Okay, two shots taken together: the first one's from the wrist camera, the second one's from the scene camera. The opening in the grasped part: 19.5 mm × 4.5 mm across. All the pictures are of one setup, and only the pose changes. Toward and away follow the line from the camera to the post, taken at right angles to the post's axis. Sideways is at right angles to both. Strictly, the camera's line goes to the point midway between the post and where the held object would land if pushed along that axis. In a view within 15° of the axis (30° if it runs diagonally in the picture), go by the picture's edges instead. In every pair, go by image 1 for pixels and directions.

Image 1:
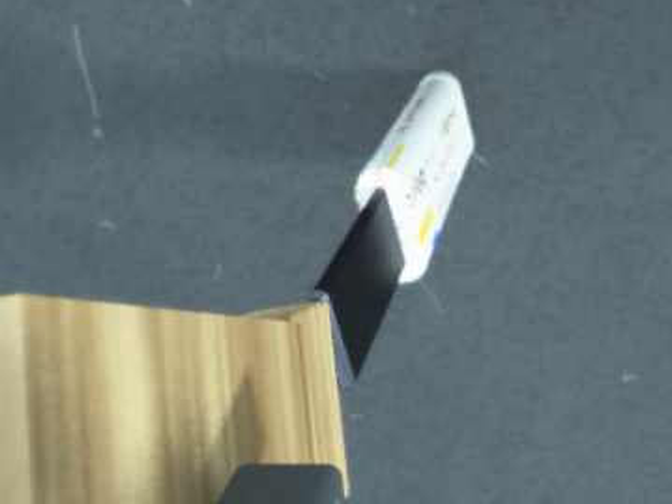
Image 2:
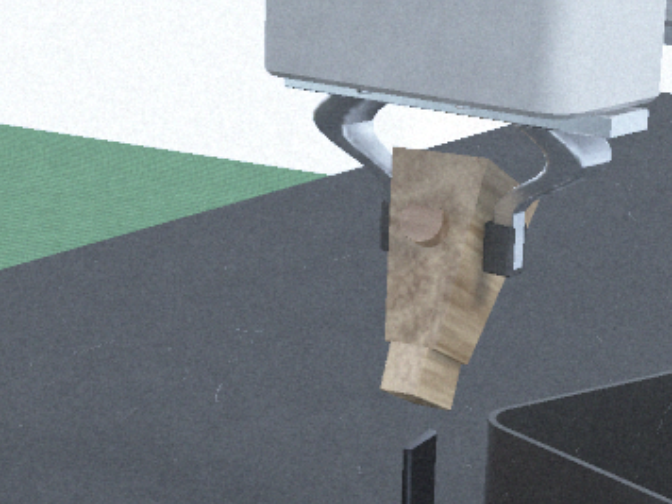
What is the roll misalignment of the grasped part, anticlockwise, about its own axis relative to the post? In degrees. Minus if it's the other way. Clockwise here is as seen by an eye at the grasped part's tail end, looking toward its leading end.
0
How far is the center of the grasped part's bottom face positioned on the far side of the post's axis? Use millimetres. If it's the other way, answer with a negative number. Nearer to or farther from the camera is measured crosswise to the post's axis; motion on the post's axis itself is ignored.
2
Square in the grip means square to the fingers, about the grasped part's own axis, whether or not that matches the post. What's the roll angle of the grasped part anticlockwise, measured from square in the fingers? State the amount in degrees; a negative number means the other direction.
10
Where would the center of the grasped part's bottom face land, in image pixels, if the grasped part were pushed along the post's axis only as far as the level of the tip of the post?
(324, 352)

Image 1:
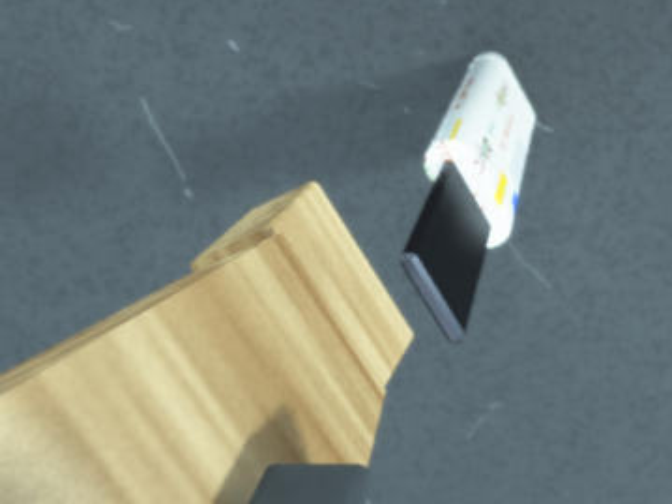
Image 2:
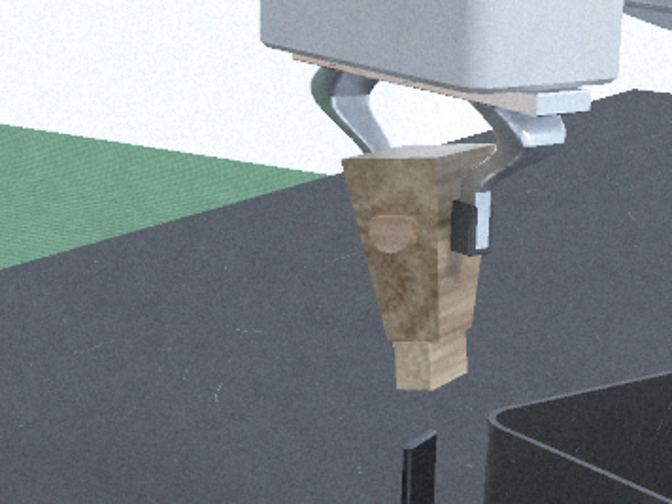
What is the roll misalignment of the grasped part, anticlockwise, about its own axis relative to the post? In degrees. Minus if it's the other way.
2
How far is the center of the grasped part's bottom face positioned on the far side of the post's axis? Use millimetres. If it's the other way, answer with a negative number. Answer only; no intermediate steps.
-7
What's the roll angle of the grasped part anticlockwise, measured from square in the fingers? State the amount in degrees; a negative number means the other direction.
28
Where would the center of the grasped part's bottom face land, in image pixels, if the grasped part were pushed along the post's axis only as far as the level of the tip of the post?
(358, 231)
